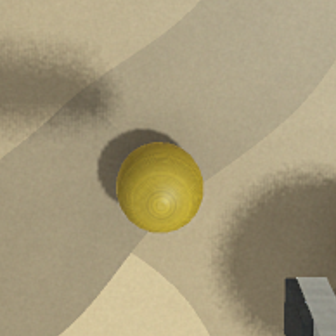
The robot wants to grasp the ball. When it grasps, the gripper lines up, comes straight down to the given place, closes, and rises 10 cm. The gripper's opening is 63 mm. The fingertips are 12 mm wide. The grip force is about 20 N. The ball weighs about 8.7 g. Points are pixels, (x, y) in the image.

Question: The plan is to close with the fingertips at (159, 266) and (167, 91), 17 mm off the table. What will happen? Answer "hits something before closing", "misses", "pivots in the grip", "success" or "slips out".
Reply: success
